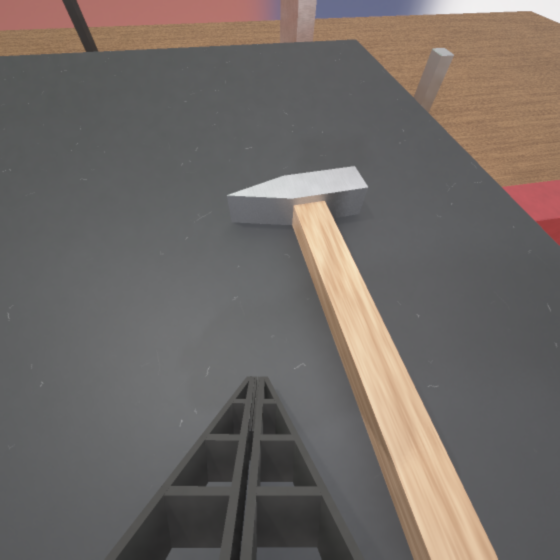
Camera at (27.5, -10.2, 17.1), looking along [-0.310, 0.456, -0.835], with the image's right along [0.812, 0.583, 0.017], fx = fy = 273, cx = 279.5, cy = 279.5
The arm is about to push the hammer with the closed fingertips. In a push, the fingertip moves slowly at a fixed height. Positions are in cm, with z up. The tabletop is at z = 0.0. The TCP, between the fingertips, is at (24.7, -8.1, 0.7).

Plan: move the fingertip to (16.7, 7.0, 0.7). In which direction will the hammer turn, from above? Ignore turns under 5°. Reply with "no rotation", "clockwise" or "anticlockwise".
clockwise
